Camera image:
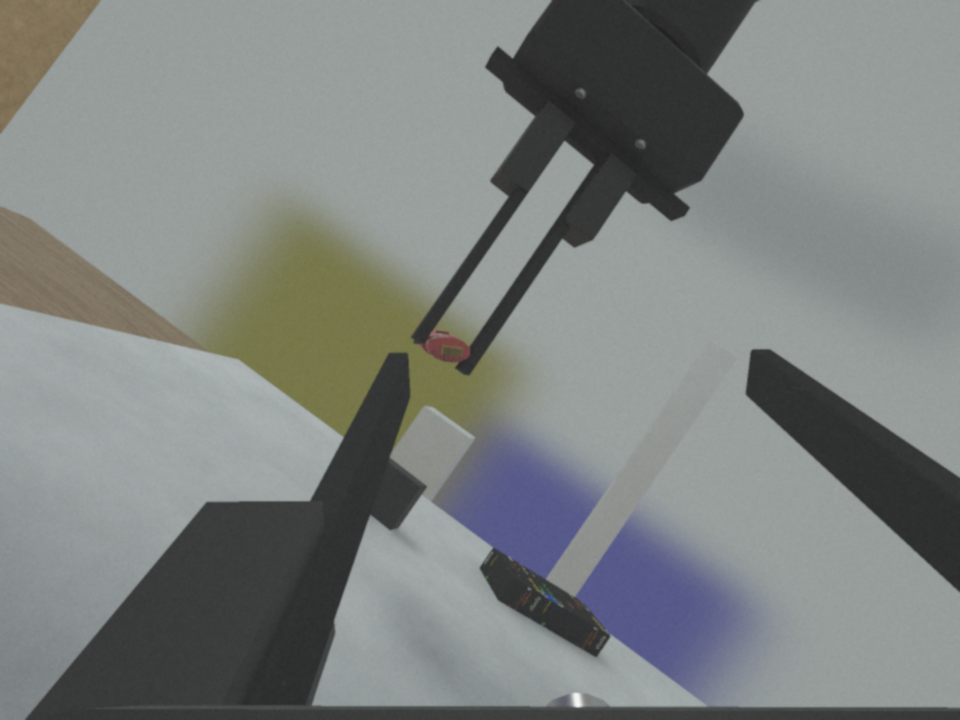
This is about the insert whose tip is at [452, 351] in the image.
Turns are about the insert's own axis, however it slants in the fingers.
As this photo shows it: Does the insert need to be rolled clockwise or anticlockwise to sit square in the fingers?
clockwise
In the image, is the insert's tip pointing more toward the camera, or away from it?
toward
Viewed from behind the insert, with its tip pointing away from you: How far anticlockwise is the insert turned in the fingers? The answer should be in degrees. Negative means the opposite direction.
-27
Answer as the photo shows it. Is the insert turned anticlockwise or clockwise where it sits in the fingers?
anticlockwise
